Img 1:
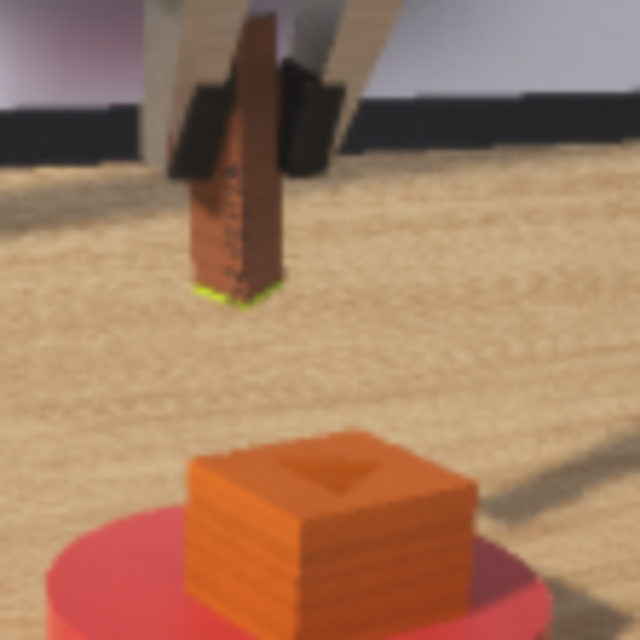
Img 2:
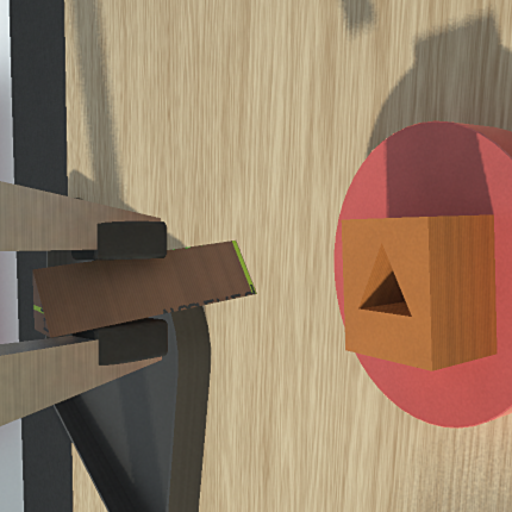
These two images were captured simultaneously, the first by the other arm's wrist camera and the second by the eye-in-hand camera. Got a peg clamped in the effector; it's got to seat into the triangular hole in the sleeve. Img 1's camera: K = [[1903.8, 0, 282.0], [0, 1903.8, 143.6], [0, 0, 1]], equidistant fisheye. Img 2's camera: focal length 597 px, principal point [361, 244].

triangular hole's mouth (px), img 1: [332, 471]
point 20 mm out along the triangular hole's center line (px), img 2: [303, 299]
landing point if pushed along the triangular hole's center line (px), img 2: [305, 268]
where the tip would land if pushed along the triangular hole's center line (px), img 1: [235, 411]
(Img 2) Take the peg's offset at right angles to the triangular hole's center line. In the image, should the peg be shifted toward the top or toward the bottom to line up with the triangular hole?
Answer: Toward the bottom
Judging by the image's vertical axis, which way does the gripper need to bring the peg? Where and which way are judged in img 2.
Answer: Down
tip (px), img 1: [240, 296]
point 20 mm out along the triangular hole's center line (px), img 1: [340, 331]
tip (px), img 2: [240, 274]
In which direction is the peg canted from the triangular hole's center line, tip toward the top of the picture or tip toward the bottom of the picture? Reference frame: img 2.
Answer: up
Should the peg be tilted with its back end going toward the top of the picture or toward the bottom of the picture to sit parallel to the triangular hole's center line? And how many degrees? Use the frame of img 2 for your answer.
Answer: 5° up
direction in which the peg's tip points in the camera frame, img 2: [0.77, -0.13, 0.62]
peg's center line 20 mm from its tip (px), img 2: [153, 290]
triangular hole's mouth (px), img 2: [383, 289]
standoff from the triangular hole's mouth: 17.9 mm
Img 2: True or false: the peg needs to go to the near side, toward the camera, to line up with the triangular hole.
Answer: True
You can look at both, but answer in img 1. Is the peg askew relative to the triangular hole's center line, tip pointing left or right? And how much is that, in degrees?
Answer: 4° right
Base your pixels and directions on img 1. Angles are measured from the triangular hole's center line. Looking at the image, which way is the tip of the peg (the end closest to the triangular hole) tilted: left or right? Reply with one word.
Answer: right
